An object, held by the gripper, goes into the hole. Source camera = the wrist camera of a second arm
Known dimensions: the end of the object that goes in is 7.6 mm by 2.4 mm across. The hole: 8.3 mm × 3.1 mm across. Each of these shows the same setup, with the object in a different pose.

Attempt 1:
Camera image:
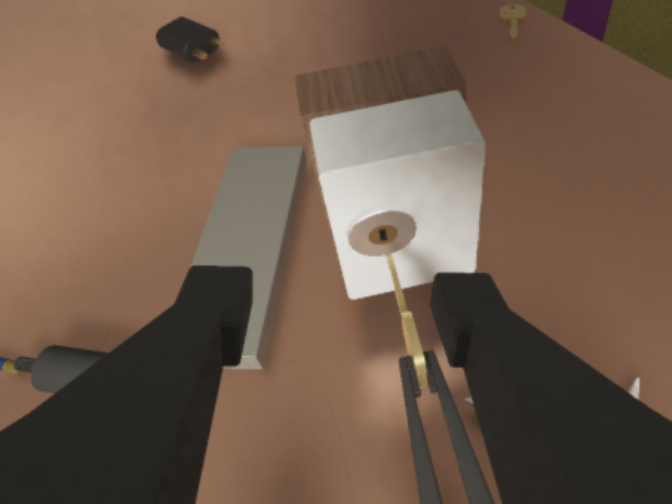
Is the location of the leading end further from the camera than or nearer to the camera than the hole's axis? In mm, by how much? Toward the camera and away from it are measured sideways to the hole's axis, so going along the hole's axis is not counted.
0 mm

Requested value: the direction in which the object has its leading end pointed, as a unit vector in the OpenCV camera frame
[-0.19, -0.72, 0.66]

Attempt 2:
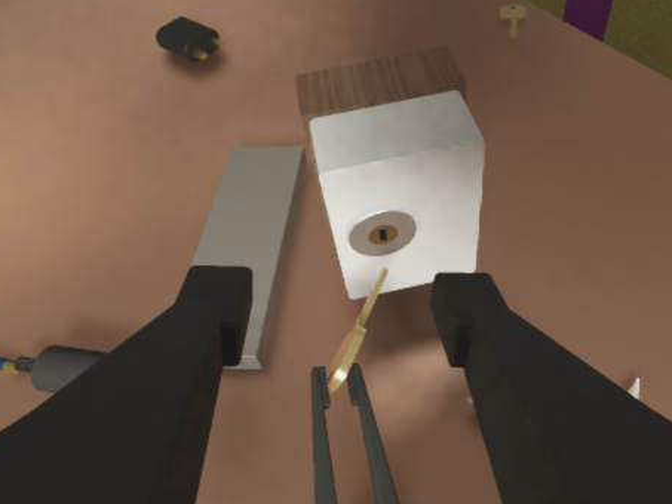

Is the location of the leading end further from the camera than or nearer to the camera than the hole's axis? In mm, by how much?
0 mm

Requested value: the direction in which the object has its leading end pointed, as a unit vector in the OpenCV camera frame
[0.37, -0.70, 0.62]

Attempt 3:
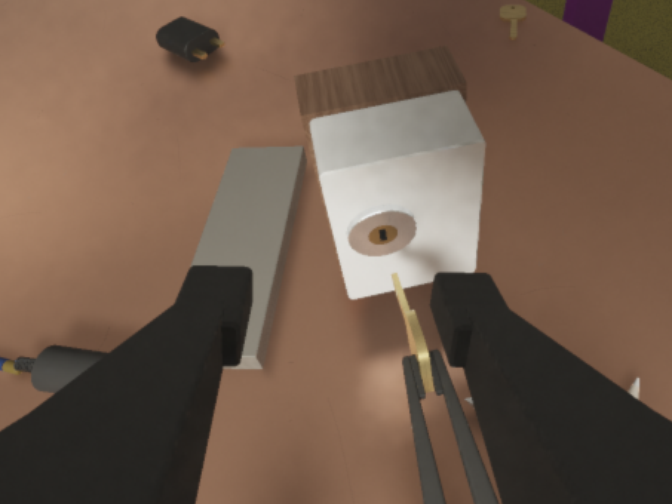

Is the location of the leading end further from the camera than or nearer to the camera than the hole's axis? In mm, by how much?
5 mm further

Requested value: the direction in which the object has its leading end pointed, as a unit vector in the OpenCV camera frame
[-0.16, -0.49, 0.86]

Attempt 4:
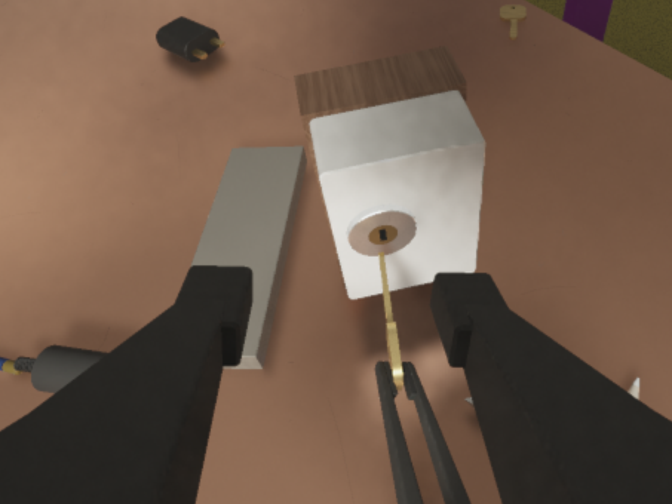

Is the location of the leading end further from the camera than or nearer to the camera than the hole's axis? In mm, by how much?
2 mm further

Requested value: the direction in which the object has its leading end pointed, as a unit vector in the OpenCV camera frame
[-0.11, -0.88, 0.47]

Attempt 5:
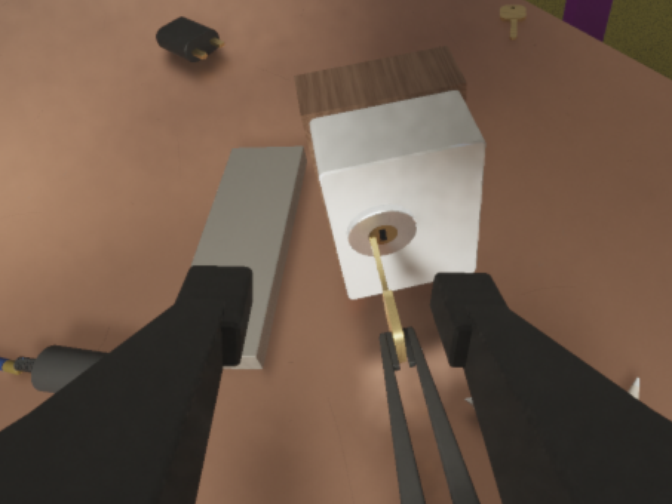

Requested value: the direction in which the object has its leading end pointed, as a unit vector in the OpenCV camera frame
[-0.19, -0.72, 0.66]
